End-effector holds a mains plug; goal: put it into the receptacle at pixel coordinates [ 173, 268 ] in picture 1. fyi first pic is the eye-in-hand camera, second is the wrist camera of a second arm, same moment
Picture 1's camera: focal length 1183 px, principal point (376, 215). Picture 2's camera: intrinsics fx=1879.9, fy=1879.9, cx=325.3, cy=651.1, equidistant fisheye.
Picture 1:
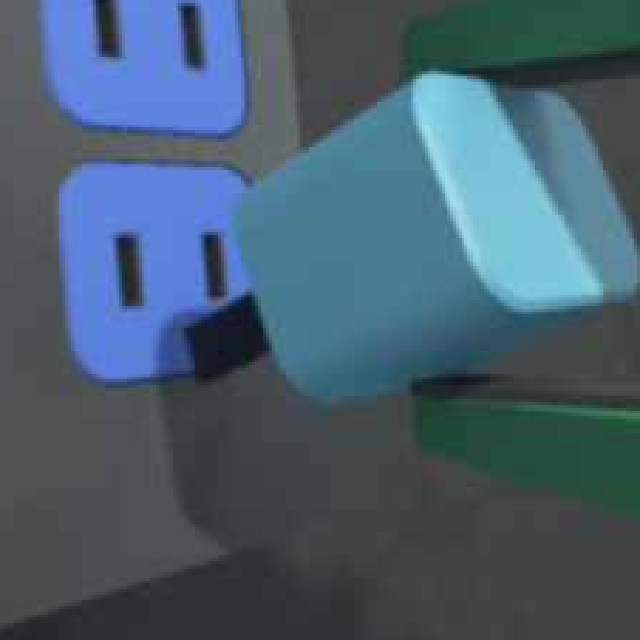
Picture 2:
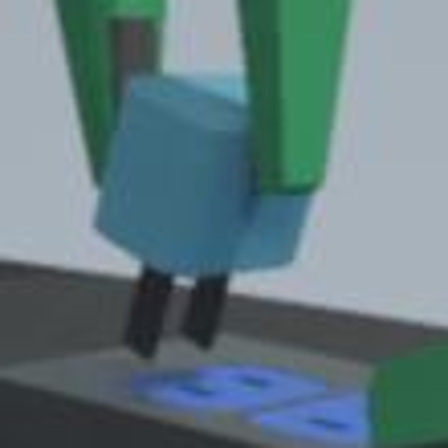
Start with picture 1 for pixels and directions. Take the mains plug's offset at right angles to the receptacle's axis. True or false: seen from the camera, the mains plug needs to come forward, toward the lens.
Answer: True
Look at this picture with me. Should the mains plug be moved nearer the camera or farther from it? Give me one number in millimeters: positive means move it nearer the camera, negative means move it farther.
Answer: +3.3 mm
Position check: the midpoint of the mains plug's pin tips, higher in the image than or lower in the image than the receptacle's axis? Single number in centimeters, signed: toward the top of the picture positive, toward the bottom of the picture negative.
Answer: -1.01
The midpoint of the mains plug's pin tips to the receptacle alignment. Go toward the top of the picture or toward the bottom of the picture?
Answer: Up
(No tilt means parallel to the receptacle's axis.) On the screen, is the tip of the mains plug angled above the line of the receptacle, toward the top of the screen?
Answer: No
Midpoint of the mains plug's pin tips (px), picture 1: (235, 352)
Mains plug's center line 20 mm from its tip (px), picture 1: (363, 283)
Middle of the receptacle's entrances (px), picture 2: (225, 386)
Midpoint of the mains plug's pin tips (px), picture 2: (166, 348)
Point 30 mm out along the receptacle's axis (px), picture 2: (232, 197)
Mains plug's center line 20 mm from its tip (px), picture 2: (196, 234)
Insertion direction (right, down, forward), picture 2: [-0.05, 0.94, 0.34]
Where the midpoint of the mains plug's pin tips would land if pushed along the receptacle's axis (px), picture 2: (165, 378)
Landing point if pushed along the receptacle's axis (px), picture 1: (205, 354)
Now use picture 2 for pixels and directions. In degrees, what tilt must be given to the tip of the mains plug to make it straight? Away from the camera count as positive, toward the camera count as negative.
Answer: -12°
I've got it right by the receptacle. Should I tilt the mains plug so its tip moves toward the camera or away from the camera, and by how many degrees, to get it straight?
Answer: Tip toward the camera, 12°
